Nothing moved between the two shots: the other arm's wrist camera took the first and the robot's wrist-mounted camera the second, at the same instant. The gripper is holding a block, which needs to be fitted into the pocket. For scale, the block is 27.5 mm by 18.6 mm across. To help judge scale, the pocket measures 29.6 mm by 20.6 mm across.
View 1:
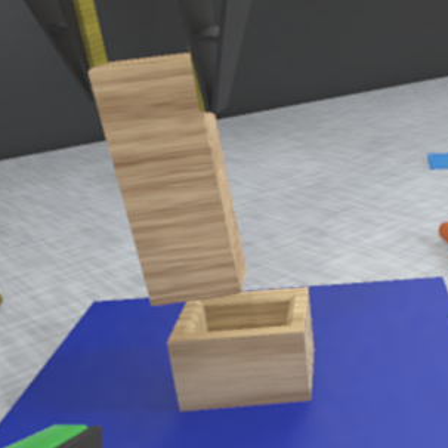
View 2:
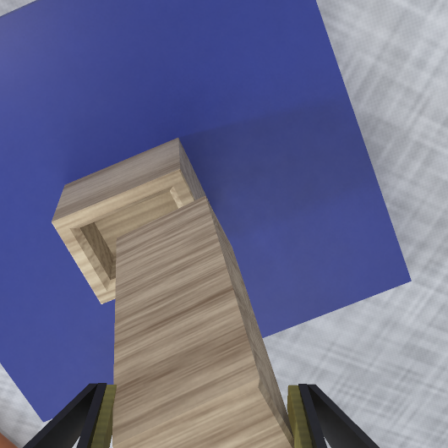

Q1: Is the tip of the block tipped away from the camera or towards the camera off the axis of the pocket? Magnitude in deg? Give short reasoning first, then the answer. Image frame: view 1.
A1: If it were straight, the block would be seen about 66° from end-on
It's seen about 68° from end-on
Its back end leans 68 - 66 = 2° away from the camera, so its tip points towards the camera
So: towards, 2°
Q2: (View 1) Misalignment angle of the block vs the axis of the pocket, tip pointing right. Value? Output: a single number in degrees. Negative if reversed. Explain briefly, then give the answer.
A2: Tip at (201, 288)
50 mm back along its center line: (165, 136)
If it were straight, that would be at (176, 135)
The difference has a component of 11.4 px left
At about 3.55 px/mm, that's 11.4 / 3.55 = 3.2 mm
Its back end leans asin(3.2 / 50) = 4° that way, so its tip points right
So: 4
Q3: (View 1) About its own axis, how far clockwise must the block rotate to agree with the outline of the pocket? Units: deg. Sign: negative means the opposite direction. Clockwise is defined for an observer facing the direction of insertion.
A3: 2
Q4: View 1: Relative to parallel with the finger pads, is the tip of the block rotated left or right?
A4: right
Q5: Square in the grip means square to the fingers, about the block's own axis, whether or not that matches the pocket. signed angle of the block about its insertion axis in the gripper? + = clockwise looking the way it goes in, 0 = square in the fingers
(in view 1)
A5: -25°
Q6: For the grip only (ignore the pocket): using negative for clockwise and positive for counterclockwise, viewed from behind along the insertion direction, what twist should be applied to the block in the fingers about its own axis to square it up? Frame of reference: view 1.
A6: -25°
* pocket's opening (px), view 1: (242, 311)
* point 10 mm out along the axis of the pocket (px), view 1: (238, 284)
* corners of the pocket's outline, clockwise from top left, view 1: (203, 301), (289, 294), (285, 323), (190, 330)
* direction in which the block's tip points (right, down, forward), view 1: [0.11, 0.93, 0.36]
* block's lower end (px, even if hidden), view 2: (175, 240)
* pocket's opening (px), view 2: (138, 240)
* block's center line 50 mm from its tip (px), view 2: (194, 362)
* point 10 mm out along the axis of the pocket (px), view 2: (137, 258)
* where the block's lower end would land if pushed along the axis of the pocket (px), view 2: (174, 224)
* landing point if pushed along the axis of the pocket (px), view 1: (205, 314)
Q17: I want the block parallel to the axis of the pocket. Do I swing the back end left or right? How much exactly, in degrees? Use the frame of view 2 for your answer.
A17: left, 4°
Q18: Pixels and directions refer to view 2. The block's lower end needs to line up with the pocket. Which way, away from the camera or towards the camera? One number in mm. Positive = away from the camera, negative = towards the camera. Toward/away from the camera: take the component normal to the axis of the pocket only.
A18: 5.5
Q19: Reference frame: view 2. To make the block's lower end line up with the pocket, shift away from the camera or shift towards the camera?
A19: away
